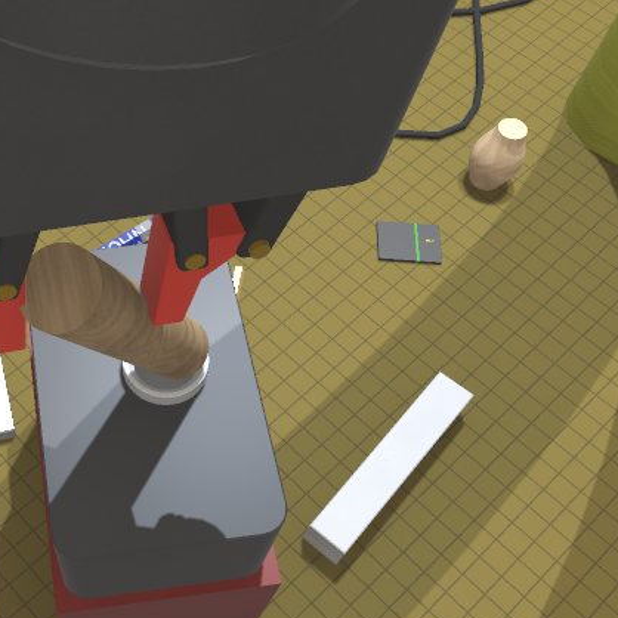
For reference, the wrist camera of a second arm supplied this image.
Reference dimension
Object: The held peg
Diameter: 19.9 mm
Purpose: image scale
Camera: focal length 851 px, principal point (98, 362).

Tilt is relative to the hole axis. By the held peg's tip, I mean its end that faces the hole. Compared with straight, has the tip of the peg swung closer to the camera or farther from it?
farther

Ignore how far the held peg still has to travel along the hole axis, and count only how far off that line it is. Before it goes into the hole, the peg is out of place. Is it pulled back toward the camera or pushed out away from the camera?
Pushed out

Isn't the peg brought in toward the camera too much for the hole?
No

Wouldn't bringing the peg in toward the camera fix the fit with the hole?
Yes

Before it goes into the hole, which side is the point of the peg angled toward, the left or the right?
It's angled toward the right.

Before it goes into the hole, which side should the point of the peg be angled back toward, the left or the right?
It should be angled back toward the left.

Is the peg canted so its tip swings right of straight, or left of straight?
Right

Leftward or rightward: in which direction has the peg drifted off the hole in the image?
Rightward

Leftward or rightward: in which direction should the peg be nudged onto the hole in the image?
Leftward
